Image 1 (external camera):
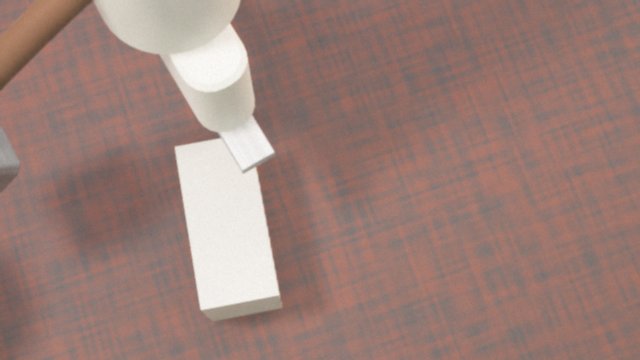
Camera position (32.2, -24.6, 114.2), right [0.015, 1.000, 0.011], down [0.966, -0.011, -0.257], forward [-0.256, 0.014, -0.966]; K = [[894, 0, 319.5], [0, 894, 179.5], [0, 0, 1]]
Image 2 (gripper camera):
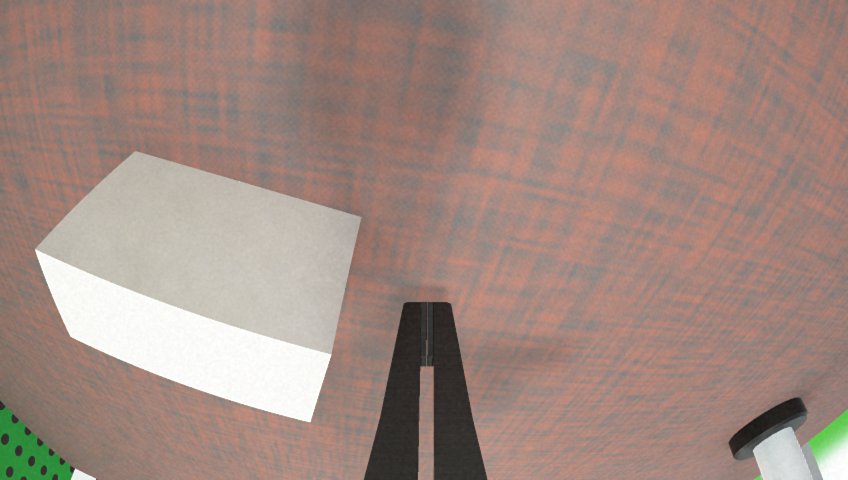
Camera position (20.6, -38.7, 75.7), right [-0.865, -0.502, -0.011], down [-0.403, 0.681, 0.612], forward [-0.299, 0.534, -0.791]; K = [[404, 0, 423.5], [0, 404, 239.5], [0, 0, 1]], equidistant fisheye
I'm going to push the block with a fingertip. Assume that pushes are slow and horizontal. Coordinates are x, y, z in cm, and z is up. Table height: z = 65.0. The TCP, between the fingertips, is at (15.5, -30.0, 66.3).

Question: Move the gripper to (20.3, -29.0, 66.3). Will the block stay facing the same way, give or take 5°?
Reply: Yes

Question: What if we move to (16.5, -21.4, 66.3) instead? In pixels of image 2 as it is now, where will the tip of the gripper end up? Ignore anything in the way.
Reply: (318, 400)

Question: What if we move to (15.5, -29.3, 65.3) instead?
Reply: (417, 298)

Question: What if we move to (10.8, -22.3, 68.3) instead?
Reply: (431, 459)

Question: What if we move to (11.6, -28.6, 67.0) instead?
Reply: (495, 373)
